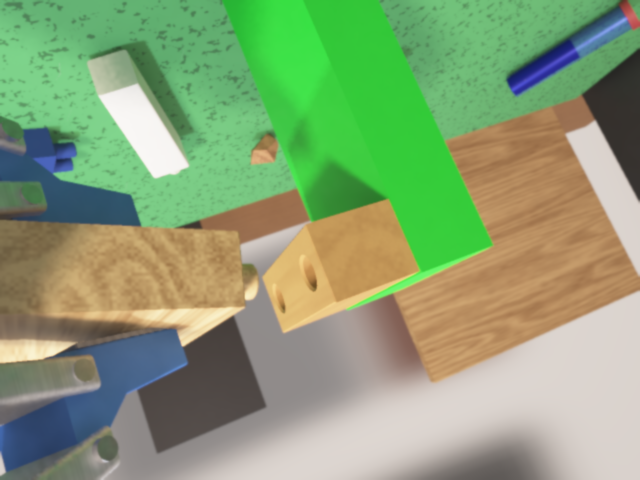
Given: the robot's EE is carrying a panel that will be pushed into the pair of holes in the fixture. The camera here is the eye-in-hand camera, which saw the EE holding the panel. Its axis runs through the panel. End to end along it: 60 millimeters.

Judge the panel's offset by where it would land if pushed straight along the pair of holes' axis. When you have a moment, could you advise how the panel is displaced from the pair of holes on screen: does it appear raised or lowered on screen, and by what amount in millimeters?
Raised, 2.9 mm
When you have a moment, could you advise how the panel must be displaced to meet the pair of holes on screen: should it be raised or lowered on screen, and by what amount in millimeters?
Lowered, 2.9 mm
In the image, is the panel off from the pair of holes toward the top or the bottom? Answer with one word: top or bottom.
top
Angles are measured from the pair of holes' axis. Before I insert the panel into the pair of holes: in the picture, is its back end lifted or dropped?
Lifted
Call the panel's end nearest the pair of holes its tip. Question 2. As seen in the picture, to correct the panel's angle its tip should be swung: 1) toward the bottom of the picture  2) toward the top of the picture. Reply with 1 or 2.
2
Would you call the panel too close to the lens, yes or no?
Yes
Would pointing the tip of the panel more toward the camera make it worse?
No
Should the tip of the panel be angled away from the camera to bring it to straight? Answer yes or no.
no
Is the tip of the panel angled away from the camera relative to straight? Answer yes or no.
yes
